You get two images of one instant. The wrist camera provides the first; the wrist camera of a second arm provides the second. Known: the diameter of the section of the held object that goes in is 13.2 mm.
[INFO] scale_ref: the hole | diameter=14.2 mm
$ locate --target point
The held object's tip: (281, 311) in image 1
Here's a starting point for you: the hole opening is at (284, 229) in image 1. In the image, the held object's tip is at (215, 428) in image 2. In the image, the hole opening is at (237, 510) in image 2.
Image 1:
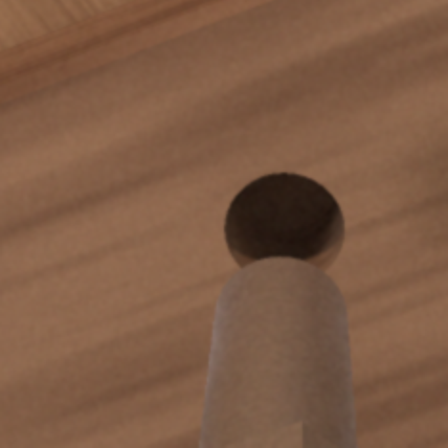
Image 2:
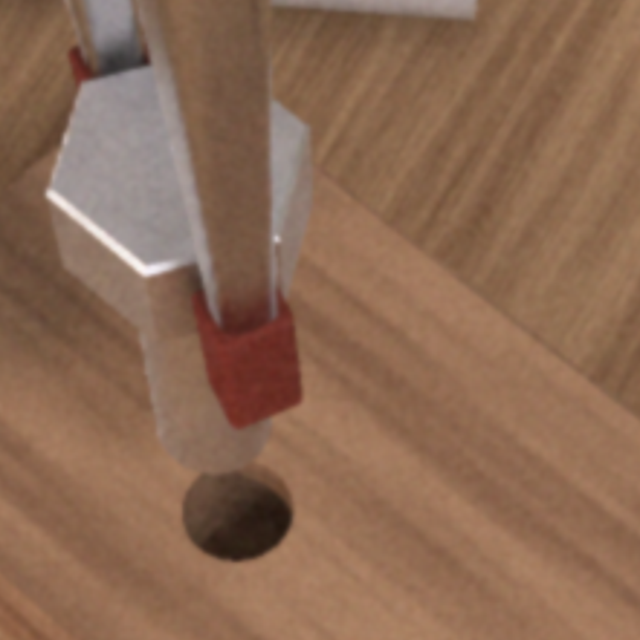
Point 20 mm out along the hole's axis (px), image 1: (283, 311)
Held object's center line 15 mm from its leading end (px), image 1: (279, 398)
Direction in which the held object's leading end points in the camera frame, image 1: [0.04, -0.22, 0.97]
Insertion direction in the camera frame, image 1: [0.04, -0.18, 0.98]
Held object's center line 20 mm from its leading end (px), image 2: (202, 331)
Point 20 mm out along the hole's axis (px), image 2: (221, 430)
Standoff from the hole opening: 21.3 mm
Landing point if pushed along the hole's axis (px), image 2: (233, 514)
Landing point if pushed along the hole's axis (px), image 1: (283, 223)
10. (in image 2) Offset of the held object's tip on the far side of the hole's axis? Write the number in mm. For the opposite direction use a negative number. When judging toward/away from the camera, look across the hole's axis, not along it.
-0.4
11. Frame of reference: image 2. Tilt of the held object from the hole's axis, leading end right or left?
Left
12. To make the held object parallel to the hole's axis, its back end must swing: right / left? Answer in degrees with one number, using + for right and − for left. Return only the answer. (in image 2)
-2
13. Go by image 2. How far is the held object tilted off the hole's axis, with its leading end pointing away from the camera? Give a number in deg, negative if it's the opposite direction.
0
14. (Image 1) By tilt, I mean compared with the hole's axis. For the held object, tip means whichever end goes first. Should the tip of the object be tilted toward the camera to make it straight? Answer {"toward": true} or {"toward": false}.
{"toward": false}
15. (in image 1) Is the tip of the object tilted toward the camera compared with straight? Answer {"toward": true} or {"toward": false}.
{"toward": true}
